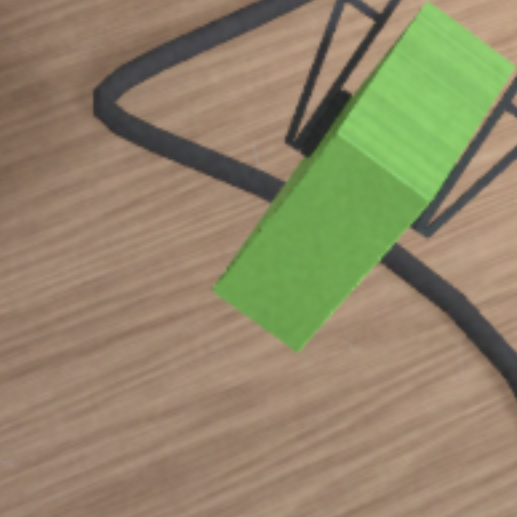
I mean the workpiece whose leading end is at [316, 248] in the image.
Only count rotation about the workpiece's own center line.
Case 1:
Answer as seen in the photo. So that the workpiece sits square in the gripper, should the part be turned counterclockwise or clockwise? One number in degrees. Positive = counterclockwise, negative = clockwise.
+3
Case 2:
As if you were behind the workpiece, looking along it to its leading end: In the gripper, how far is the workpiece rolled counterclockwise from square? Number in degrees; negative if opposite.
+3
